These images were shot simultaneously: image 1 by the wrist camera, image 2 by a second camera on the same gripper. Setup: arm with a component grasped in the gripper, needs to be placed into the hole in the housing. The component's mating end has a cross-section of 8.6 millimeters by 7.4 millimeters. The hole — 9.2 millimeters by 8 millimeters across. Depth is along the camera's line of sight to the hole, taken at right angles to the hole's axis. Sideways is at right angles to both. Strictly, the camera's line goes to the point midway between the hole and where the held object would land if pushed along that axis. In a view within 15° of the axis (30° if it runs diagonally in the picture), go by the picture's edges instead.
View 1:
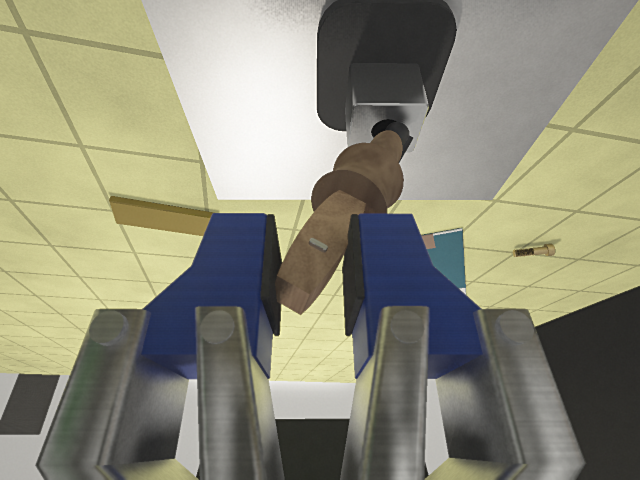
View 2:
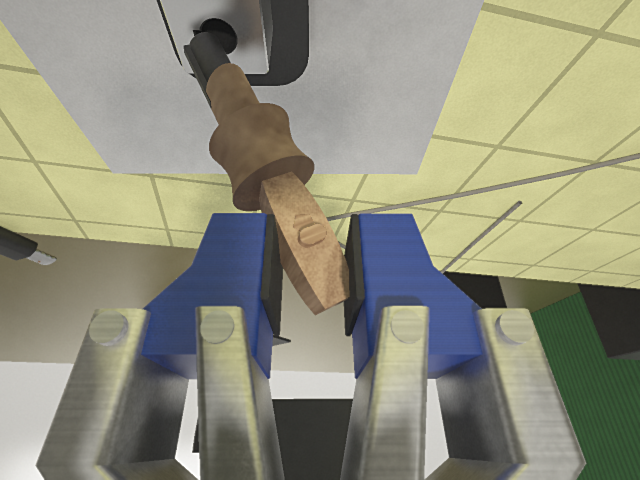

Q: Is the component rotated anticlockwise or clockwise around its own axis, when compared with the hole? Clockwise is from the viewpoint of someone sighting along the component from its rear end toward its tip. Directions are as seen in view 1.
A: Clockwise
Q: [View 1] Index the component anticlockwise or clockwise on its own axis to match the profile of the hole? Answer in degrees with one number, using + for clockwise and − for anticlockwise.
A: -10
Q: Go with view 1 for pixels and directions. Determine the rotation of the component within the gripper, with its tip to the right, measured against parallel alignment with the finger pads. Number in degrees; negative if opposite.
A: 26
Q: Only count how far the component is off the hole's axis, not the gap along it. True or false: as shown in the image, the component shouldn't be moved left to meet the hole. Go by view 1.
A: False
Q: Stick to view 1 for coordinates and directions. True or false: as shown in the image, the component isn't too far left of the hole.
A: True
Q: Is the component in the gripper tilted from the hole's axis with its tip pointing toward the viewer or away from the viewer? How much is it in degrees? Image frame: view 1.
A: Away, 22 degrees
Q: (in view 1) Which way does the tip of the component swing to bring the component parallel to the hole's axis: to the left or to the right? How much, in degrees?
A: Left, 21 degrees
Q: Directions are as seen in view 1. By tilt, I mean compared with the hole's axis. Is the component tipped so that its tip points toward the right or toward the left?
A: Its tip points toward the right.
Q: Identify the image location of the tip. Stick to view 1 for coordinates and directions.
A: [397, 133]
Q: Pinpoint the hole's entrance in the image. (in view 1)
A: [385, 130]
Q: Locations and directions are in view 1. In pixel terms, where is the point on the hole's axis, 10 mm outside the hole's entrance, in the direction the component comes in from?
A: [389, 154]
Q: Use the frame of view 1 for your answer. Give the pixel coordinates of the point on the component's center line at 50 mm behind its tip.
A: [328, 237]
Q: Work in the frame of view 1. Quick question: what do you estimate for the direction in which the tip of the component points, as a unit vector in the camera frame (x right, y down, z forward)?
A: [0.44, -0.62, 0.65]
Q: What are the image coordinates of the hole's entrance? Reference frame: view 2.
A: [218, 37]
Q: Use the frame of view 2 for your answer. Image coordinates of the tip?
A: [204, 45]
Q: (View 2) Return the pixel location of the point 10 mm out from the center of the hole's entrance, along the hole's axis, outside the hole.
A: [212, 63]
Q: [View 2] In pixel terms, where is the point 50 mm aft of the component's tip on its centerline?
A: [296, 228]
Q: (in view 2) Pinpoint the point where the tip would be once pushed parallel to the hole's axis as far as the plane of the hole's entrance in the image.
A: [205, 40]
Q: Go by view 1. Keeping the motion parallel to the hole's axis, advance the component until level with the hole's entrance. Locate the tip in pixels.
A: [396, 128]
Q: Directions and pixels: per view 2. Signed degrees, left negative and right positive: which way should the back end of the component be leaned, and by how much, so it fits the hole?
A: -30°
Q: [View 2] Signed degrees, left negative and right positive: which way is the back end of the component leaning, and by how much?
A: +30°
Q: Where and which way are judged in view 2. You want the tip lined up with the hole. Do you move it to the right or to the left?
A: Right
